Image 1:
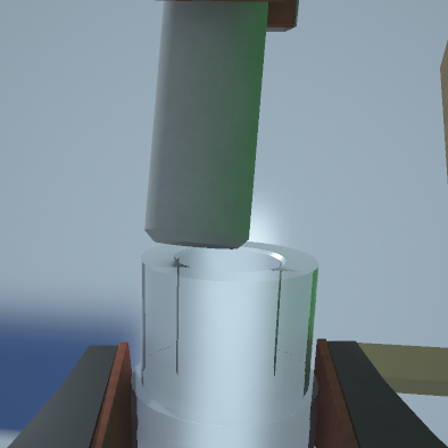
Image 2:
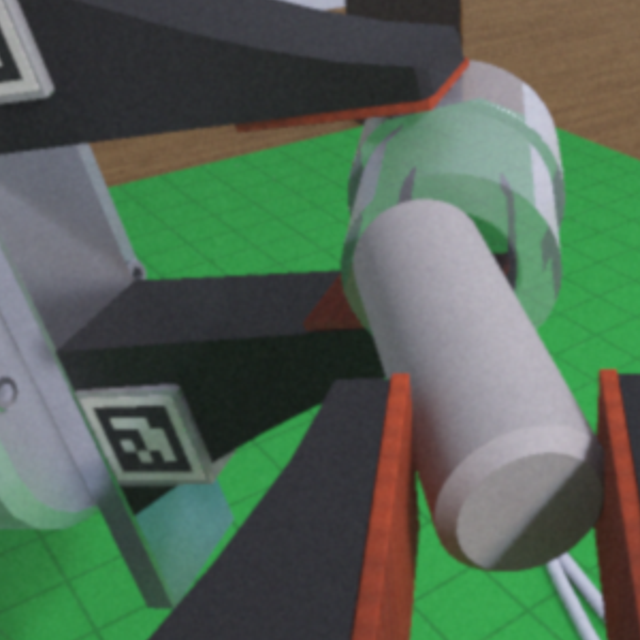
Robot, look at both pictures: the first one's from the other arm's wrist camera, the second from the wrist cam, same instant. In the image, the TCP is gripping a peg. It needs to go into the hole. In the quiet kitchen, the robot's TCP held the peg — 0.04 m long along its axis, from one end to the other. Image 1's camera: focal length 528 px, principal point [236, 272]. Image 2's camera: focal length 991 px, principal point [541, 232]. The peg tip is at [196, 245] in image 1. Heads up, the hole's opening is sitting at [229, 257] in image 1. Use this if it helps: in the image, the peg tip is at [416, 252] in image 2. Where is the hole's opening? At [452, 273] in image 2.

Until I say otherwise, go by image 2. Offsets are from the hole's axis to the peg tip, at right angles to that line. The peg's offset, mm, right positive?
-4.0 mm

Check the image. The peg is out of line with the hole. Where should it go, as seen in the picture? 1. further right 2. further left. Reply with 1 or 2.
1

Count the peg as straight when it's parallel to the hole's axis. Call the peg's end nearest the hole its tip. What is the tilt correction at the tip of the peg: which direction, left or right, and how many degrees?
Right, 15°

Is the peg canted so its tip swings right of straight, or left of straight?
Left

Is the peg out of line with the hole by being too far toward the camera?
Yes

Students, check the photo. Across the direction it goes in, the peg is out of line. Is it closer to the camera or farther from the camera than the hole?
Closer
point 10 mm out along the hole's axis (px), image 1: [232, 183]
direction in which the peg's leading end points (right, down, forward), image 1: [-0.08, 1.00, -0.01]
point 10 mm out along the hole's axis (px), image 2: [448, 324]
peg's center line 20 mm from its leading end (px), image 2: [463, 359]
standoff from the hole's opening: 2.2 mm
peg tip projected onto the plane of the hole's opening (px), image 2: [417, 242]
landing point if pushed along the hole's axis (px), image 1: [195, 261]

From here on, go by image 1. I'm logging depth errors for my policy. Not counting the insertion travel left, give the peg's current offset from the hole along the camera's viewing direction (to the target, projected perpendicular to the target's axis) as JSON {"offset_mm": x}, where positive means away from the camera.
{"offset_mm": -2.7}

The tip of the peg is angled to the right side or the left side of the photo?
It is angled to the left side.

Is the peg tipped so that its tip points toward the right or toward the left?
Its tip points toward the left.
